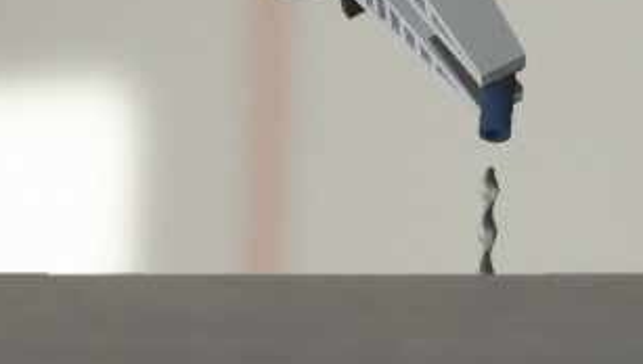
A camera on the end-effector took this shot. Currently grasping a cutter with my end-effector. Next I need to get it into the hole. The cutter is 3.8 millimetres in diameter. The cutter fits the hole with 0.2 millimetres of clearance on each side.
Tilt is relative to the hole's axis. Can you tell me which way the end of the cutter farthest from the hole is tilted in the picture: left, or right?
Right
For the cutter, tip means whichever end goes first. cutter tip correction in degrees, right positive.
2.2
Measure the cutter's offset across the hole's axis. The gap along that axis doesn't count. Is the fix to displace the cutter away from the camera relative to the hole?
Yes
